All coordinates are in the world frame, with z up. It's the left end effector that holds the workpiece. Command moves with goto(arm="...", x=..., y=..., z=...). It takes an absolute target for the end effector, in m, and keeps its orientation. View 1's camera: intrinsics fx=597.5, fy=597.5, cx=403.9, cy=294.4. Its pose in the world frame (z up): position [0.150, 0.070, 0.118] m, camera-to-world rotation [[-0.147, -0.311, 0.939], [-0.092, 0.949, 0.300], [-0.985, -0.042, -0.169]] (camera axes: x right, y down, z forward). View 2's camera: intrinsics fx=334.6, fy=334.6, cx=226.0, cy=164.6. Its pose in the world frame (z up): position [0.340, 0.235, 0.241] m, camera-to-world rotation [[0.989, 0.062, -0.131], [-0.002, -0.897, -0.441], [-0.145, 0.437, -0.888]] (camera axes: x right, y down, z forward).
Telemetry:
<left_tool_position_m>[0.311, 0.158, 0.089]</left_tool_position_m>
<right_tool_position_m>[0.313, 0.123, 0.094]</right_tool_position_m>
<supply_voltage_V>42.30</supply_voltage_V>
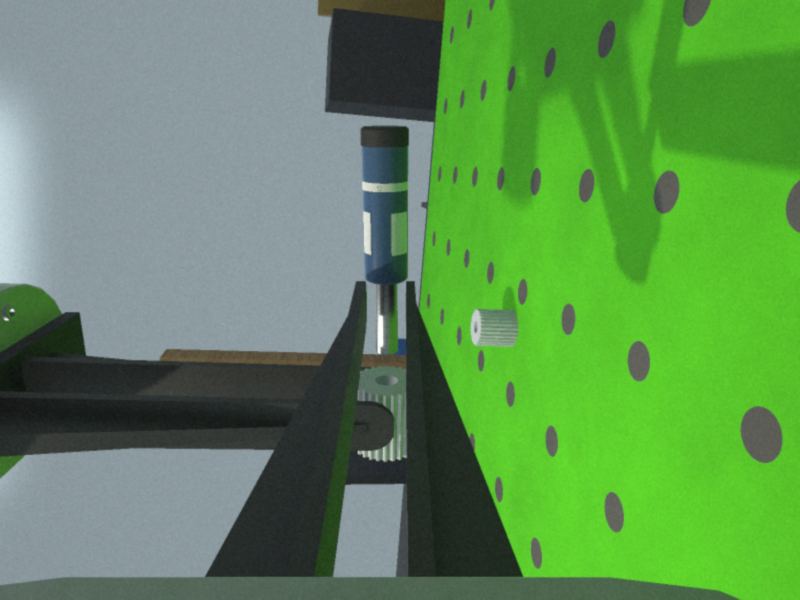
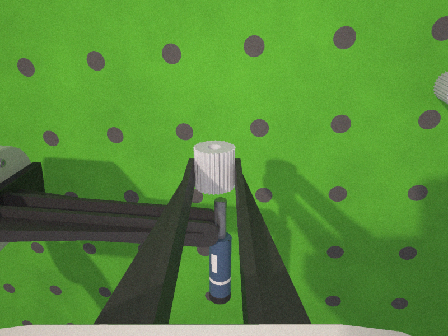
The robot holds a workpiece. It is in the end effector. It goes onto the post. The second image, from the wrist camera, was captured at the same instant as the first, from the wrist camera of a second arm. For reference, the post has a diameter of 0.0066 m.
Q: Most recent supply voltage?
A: 42.30 V
